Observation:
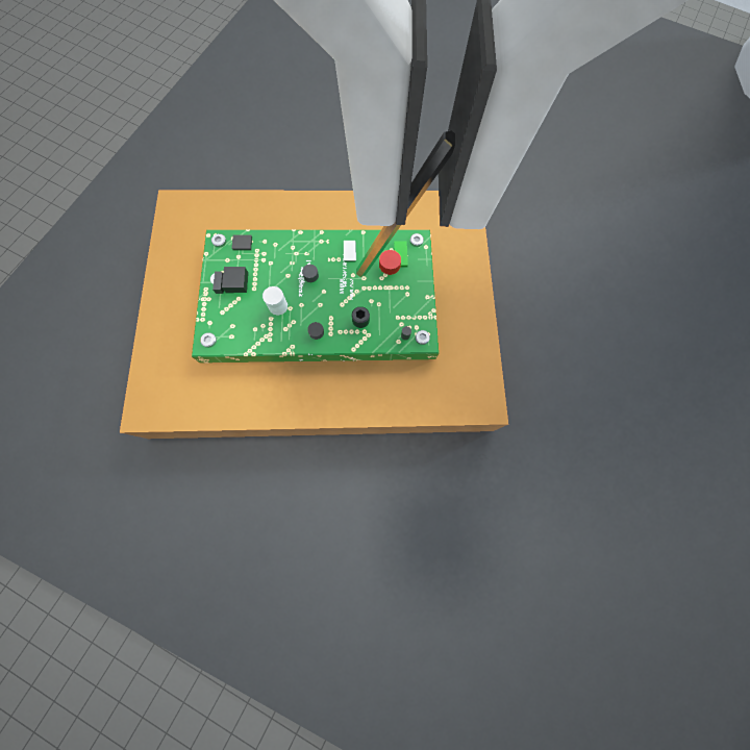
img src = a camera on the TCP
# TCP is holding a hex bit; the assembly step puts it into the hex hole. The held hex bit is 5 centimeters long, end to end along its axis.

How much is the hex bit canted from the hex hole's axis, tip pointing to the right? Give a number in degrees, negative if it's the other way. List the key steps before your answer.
Tip at [360, 272]
50 mm back along its center line: [451, 137]
If it were straight, that would be at [354, 99]
The difference has a component of 96.8 px to the right
At about 6.33 px/mm, that's 96.8 / 6.33 = 15.3 mm
Its back end leans asin(15.3 / 50) = 18° that way, so its tip points to the left
Final answer: -18
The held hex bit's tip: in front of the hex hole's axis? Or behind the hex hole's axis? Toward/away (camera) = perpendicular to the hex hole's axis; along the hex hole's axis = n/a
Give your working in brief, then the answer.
Tip at [360, 272], hex hole at [360, 314]
Gap along the axis ≈ 22.4 mm
Pushed straight in, it lands at [361, 308]
Its miss has a component of 5.7 px away from the viewer
Scale that way ≈ 2.73 px/mm
Offset = 5.7 / 2.73 = 2.1 mm
Final answer: behind
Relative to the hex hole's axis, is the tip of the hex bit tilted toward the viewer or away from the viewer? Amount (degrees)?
away, 6°
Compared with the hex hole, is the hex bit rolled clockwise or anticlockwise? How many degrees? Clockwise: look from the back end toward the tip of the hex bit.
Unclear from this view: somewhere between 14° clockwise and 16° anticlockwise. I'd look again from closer, or from another side.
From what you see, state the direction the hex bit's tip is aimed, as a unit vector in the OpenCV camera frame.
[-0.34, 0.18, 0.92]
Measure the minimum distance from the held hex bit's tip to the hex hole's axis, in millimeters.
2.2 mm
